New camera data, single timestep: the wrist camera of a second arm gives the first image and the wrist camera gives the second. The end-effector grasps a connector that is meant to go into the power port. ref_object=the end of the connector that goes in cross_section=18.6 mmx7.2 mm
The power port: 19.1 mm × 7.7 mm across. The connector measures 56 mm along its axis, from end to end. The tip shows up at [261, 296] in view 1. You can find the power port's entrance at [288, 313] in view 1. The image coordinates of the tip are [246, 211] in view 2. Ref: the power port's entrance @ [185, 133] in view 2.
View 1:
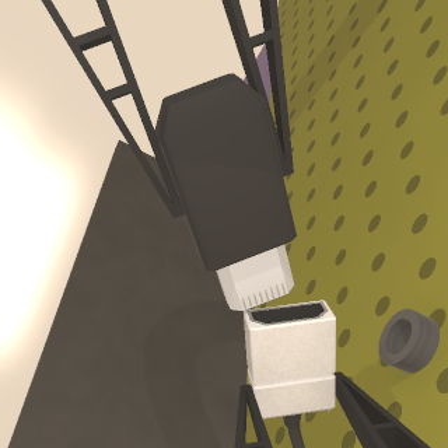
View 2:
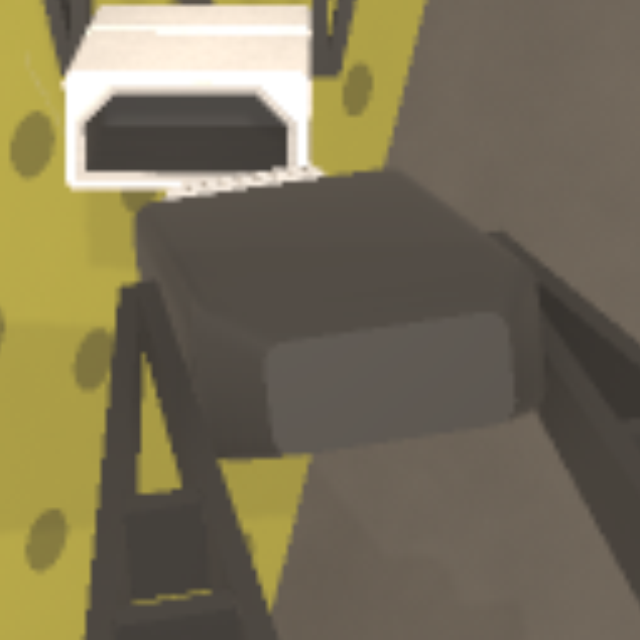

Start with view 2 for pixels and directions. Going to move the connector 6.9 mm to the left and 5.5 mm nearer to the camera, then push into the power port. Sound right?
Not yet. Swing the connector's rear end 10.9° to the left and 8.7° further from the camera, pivoting on its tip. Twist it 5.9° clockwise, as seen from its rear end. Then make that move, and guide it straight in.
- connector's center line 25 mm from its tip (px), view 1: [237, 214]
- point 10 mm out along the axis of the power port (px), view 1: [287, 279]
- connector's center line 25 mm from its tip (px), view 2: [299, 275]
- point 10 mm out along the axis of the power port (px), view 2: [178, 165]
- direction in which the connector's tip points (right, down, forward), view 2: [-0.09, -0.15, 0.98]
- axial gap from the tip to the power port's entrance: 2.9 mm
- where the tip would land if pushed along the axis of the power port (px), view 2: [248, 201]
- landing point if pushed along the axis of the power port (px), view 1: [262, 305]
